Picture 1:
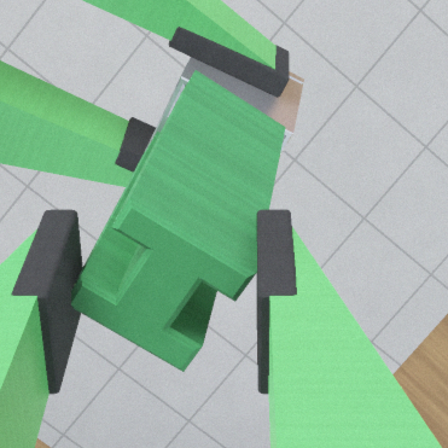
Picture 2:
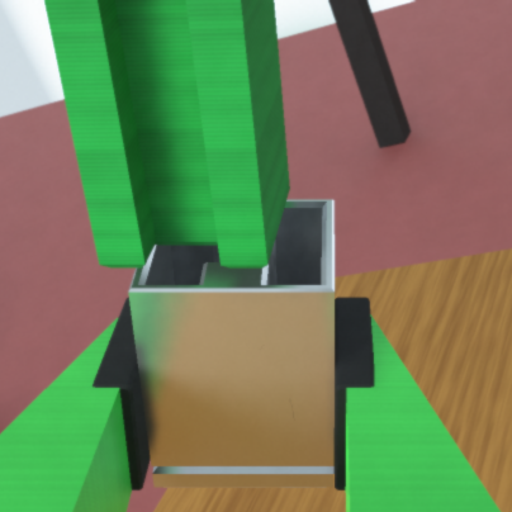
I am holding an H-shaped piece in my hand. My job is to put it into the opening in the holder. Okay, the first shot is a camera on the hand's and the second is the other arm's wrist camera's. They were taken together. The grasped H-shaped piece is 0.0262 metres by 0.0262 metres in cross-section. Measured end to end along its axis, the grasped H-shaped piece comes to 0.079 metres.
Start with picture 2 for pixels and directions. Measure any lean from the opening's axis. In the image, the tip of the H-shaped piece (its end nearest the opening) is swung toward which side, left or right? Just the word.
right
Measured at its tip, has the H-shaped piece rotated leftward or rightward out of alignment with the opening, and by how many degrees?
Rightward, 3°
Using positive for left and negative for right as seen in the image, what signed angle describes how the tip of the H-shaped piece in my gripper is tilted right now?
-3°
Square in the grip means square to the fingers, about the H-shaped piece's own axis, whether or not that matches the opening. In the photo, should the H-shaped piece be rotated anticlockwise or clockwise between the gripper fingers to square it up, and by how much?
It should be rotated 32° anticlockwise between the fingers.
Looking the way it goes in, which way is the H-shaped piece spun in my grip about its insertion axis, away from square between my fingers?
Clockwise
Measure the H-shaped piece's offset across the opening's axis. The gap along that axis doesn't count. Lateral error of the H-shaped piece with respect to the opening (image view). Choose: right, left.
Left
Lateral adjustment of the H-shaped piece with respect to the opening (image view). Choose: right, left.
Right
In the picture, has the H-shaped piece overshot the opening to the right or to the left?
It has overshot to the left.
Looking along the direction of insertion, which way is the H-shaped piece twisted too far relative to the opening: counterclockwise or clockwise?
clockwise
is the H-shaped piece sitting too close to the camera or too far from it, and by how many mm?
too close to the camera, 1 mm
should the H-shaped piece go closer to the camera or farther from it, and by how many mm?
farther from the camera, 1 mm
